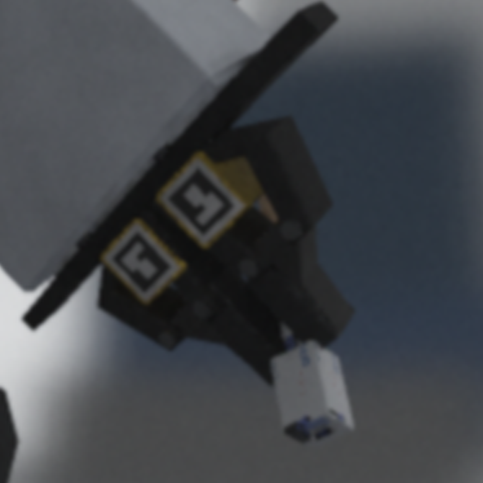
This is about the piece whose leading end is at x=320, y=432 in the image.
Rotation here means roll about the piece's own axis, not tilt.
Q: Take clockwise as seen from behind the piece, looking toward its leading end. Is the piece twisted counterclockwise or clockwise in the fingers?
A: counterclockwise
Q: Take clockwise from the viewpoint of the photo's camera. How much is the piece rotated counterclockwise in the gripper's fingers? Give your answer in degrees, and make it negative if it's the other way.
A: -16.9
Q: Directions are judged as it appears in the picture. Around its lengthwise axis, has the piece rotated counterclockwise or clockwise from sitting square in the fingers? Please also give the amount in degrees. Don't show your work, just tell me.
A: 16.9° clockwise
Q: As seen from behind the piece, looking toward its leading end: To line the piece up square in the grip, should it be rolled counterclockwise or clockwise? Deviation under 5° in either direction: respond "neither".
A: clockwise
